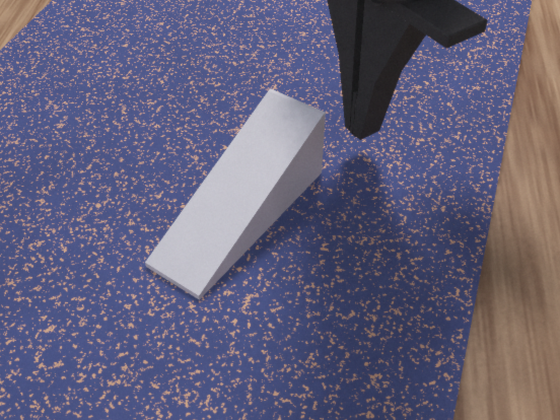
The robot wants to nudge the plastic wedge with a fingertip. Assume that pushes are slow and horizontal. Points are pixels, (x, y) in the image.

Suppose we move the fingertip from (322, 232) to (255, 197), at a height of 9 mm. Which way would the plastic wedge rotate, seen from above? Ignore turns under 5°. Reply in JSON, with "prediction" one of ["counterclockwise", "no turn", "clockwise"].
{"prediction": "clockwise"}
